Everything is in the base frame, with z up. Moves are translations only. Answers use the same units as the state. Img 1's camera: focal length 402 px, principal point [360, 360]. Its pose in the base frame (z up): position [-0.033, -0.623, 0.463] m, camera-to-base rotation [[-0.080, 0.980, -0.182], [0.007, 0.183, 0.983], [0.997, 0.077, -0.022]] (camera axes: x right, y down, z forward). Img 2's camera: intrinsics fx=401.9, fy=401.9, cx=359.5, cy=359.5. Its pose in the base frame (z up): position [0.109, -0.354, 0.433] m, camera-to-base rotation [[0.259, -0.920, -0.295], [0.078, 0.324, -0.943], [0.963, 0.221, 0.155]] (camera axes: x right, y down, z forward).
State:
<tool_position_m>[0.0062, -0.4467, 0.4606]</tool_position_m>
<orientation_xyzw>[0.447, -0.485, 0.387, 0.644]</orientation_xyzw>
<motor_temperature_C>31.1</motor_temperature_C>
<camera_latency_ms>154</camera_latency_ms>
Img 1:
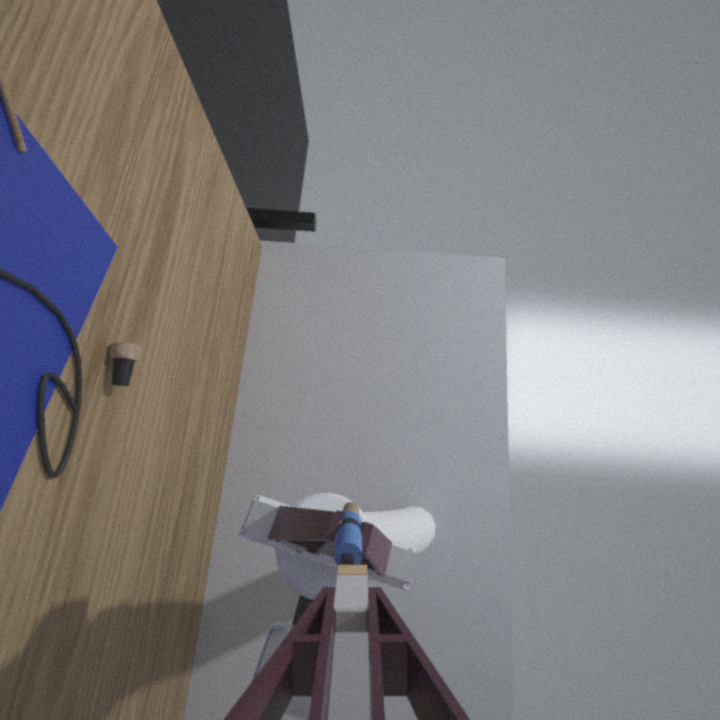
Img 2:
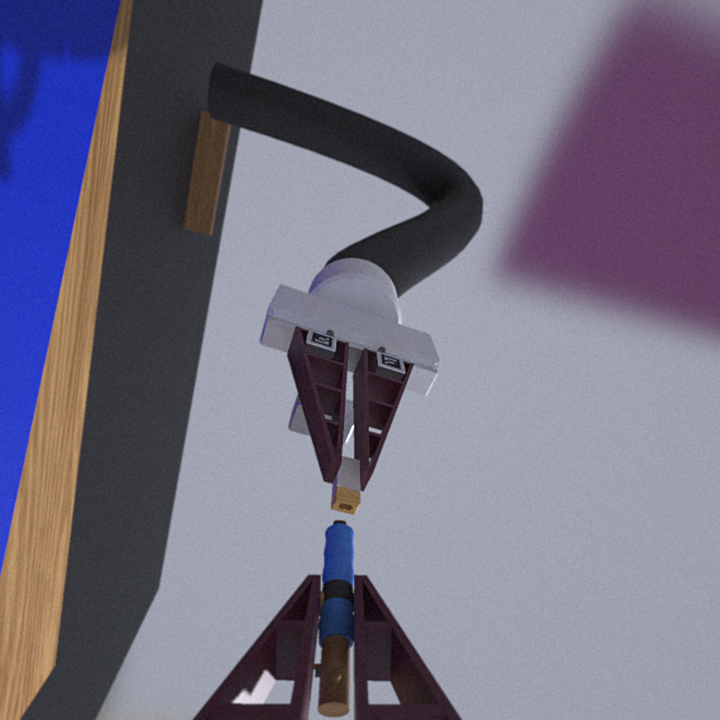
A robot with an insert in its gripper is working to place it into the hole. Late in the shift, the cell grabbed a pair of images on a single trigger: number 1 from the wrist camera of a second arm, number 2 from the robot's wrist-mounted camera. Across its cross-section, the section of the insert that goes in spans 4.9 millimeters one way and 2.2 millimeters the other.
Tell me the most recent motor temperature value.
31.1 C

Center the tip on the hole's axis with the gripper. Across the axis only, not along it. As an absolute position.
[0.0063, -0.4466, 0.4625]
